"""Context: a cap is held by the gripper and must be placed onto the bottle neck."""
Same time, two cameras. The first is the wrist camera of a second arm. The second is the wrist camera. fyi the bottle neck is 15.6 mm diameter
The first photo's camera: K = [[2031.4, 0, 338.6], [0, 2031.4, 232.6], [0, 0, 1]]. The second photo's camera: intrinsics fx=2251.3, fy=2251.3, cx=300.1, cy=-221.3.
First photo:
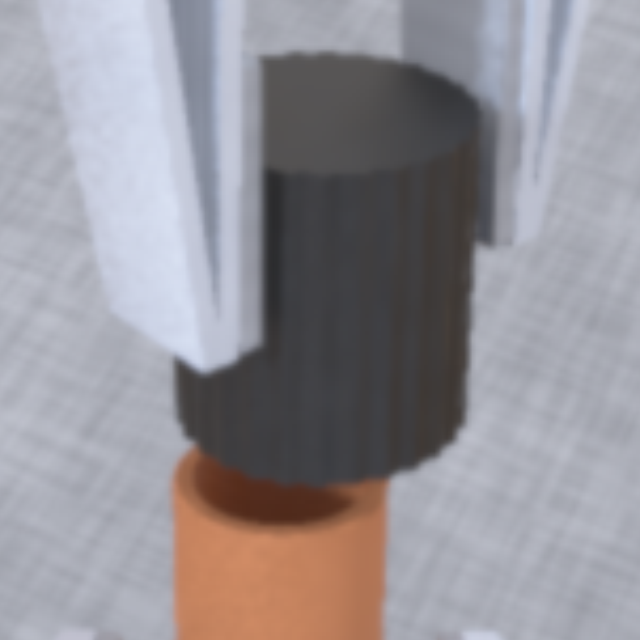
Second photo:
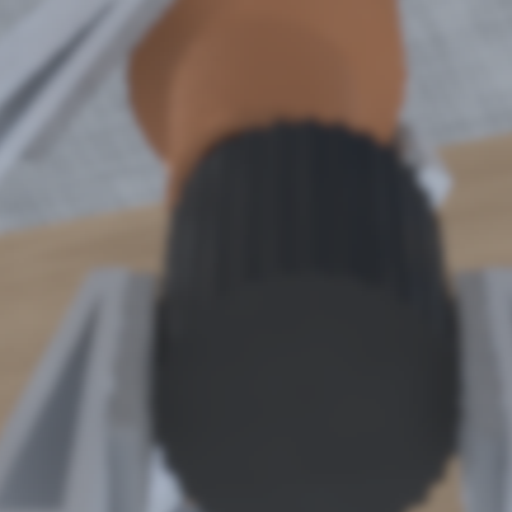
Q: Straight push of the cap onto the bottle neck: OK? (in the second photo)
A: Not yet. Move the cap 2.9 mm left and 0.9 mm toward the camera. Then push it straight on.
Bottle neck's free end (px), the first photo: [280, 475]
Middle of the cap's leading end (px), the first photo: [320, 405]
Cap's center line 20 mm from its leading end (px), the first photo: [324, 148]
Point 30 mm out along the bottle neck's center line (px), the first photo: [284, 86]
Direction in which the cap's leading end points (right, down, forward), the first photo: [-0.02, 0.89, 0.45]
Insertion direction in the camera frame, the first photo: [-0.02, 0.90, 0.45]
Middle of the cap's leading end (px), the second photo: [304, 242]
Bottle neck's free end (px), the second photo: [265, 200]
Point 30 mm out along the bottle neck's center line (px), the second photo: [263, 419]
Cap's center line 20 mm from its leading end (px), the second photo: [306, 389]
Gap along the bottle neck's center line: 5.1 mm
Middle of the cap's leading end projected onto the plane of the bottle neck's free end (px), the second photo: [303, 210]
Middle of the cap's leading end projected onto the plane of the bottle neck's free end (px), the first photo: [319, 466]
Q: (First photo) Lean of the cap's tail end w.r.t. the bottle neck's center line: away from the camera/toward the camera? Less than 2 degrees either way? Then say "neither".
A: neither
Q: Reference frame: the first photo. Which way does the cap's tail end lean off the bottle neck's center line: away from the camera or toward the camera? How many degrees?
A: Toward, 0.2 degrees
